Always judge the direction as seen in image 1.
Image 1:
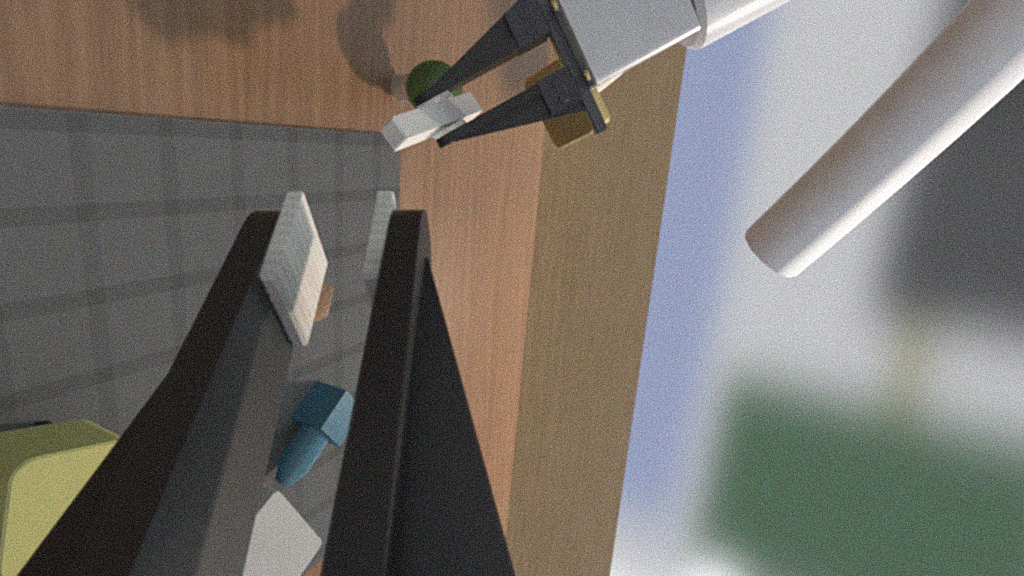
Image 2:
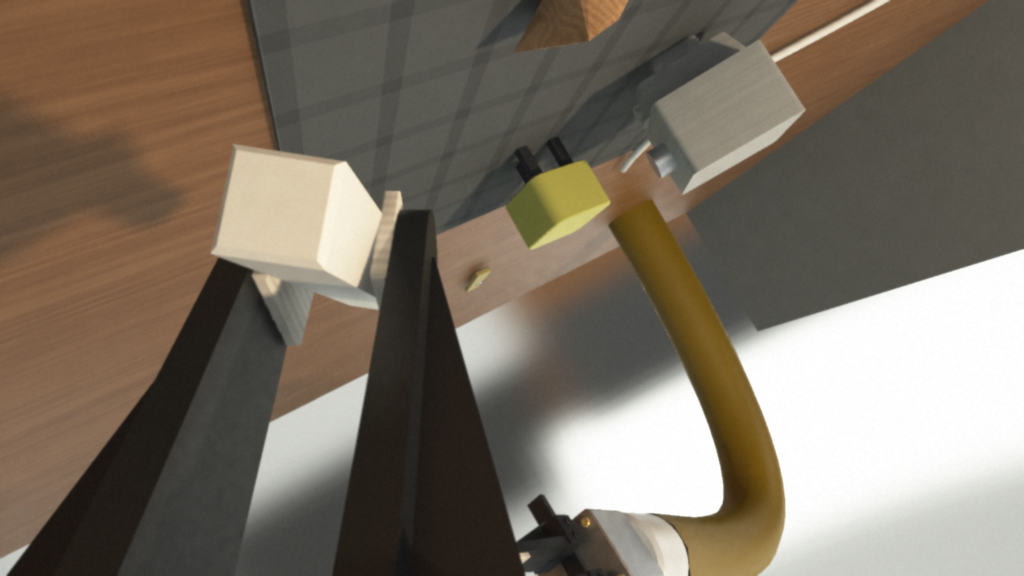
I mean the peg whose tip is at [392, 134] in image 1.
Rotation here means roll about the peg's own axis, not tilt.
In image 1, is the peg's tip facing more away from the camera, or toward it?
toward
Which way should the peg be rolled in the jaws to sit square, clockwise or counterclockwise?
clockwise
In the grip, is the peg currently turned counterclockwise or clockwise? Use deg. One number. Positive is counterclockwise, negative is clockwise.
9
